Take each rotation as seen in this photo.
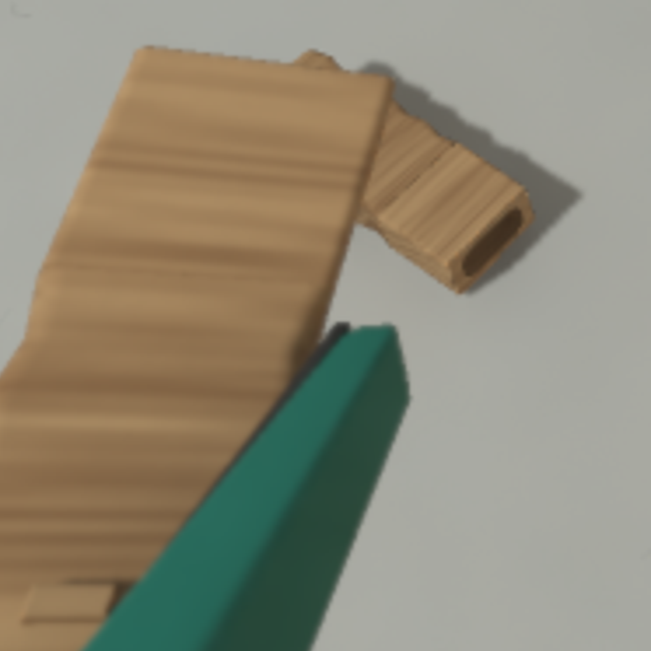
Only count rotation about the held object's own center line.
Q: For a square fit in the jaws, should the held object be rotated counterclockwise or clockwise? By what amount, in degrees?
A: 28.3 degrees counterclockwise
